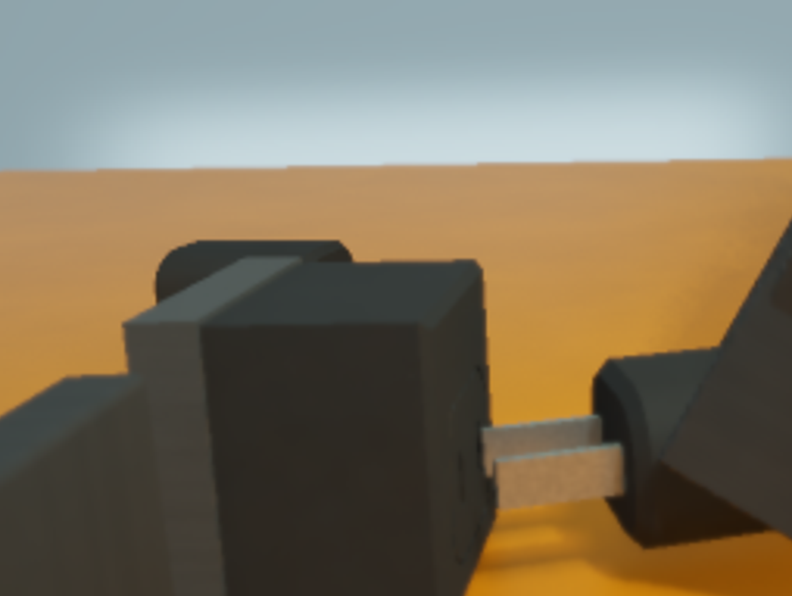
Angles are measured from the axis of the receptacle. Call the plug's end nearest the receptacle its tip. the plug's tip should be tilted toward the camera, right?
no

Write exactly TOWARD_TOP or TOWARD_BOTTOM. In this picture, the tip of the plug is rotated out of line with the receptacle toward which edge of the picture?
TOWARD_BOTTOM

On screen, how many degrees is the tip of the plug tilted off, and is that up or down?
6°, down

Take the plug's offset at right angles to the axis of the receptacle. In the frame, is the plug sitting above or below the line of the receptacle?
Below
